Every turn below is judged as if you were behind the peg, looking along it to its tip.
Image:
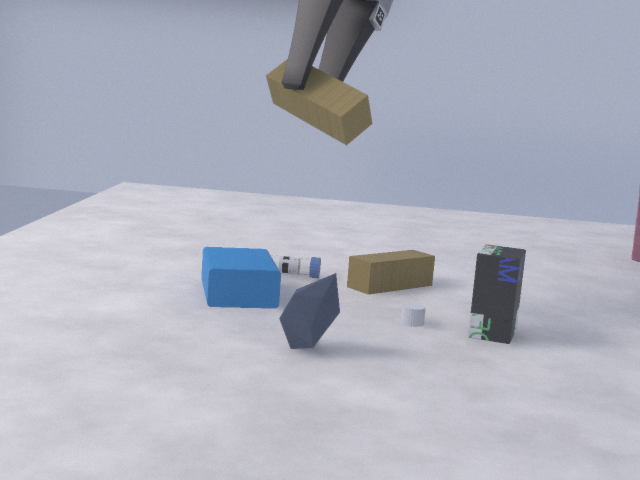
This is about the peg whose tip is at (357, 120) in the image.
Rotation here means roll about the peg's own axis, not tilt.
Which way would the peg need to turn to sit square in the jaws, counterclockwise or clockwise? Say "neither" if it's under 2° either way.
Clockwise
